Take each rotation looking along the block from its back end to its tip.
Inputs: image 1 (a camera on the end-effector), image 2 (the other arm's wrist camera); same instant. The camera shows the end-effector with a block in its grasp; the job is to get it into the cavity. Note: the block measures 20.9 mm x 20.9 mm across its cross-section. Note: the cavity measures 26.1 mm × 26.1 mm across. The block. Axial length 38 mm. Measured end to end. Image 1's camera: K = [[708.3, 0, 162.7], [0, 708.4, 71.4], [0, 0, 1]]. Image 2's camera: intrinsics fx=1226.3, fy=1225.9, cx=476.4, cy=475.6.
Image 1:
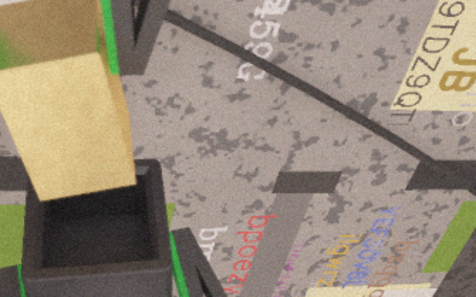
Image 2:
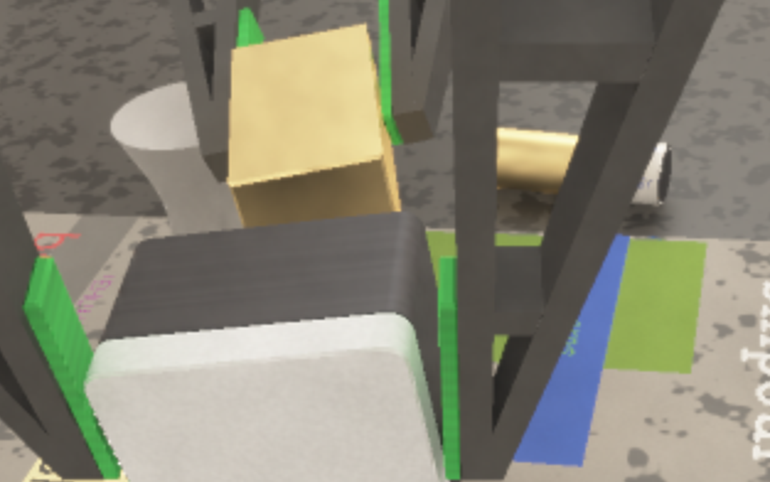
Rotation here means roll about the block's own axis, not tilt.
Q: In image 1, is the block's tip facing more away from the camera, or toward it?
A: away

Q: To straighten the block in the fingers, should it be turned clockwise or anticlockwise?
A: clockwise

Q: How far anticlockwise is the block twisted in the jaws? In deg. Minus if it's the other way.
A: 6
